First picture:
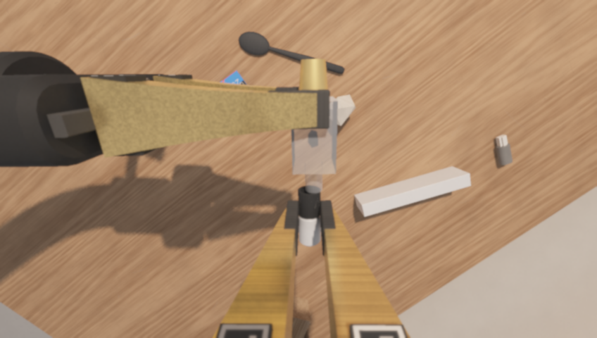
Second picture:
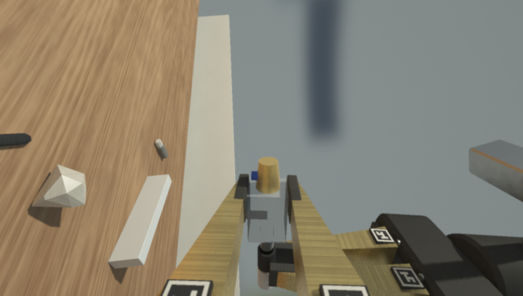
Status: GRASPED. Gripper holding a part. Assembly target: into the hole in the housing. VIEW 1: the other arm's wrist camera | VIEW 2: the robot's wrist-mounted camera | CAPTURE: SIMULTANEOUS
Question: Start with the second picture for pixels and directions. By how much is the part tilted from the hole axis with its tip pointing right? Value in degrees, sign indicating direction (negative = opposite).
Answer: 0.0
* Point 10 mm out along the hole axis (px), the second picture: [266, 240]
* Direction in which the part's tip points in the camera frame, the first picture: [0.02, 0.94, 0.35]
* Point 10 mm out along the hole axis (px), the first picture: [309, 176]
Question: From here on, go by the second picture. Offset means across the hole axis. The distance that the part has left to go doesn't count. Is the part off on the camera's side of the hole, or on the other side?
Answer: the other side
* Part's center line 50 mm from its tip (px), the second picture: [267, 197]
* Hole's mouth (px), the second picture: [266, 249]
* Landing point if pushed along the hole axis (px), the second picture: [266, 246]
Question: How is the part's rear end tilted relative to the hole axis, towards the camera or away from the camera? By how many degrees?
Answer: 0.0 degrees
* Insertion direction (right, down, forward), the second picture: [-0.01, 0.92, 0.39]
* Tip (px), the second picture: [266, 246]
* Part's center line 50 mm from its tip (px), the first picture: [313, 115]
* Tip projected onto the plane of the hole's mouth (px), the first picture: [313, 190]
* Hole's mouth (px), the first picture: [309, 190]
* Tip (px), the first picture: [313, 189]
